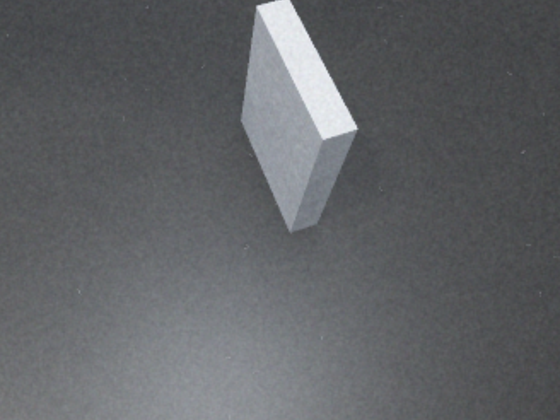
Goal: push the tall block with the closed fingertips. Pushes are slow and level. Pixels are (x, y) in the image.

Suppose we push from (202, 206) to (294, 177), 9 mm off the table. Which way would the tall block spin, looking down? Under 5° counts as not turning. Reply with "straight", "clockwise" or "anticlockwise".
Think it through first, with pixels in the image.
In the image, it goes mostly right.
The center of mass is at (289, 124). Projected to the push's height, it's at (279, 161).
The push's line passes below the center of mass.
Pushing right, below the center of mass, turns it counterclockwise.
Answer: anticlockwise
